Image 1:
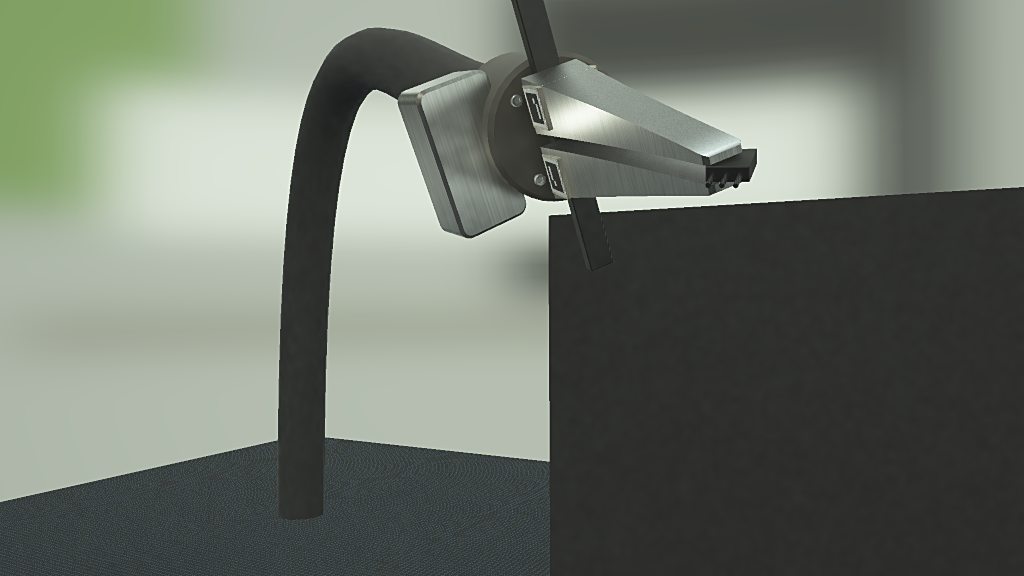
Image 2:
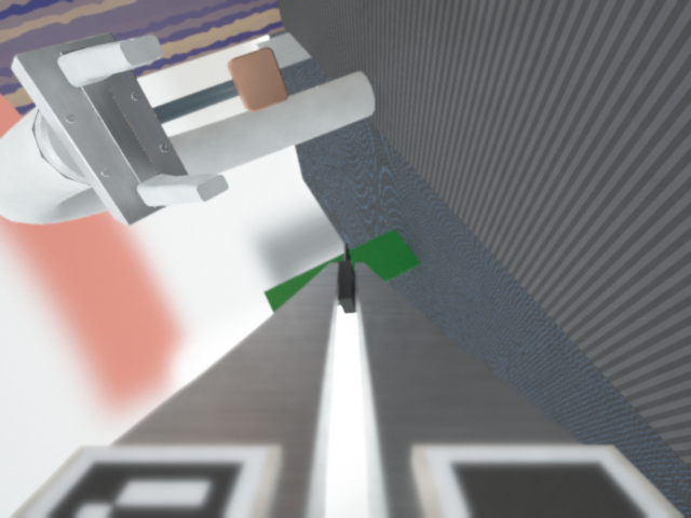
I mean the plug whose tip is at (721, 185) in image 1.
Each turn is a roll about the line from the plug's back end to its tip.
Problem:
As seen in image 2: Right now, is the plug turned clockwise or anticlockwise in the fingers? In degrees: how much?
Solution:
10° anticlockwise
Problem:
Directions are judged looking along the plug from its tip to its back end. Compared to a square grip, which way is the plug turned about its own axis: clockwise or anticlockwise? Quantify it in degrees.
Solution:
10° clockwise
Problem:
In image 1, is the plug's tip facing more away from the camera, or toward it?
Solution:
toward
